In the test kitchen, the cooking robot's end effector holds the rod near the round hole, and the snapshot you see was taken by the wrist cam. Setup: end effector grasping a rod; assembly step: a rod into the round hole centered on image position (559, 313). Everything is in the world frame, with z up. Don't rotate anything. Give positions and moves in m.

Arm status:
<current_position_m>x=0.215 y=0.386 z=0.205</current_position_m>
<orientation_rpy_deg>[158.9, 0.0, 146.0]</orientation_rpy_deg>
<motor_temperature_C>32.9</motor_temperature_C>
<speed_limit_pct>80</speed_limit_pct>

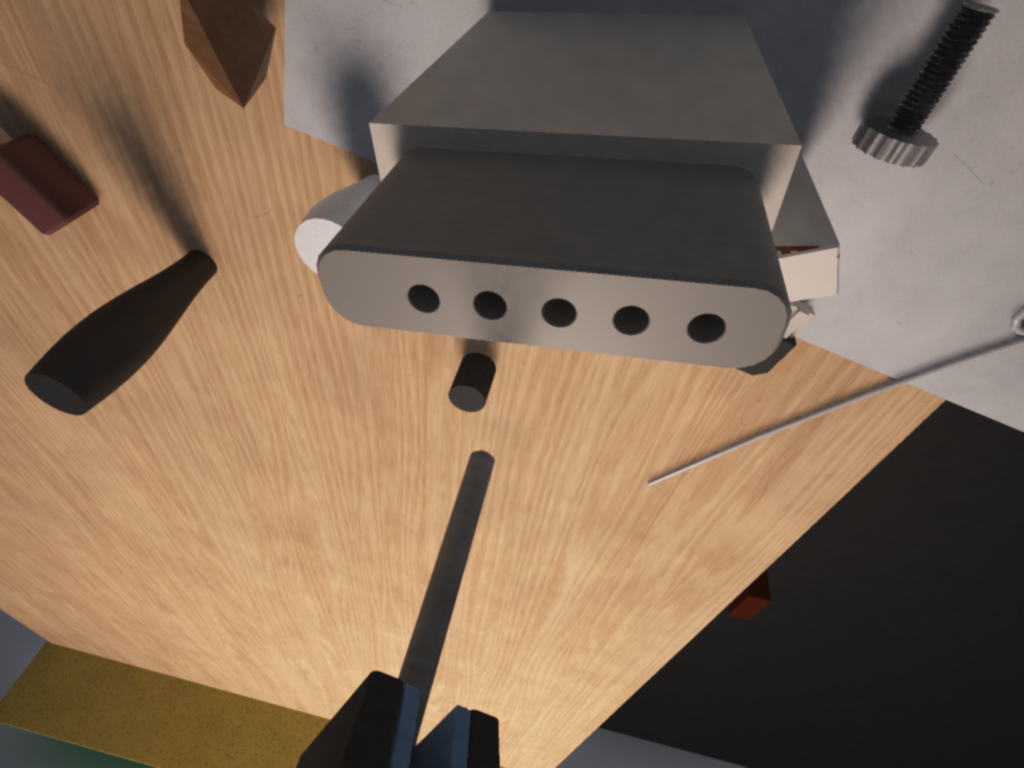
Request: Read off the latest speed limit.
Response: 80%
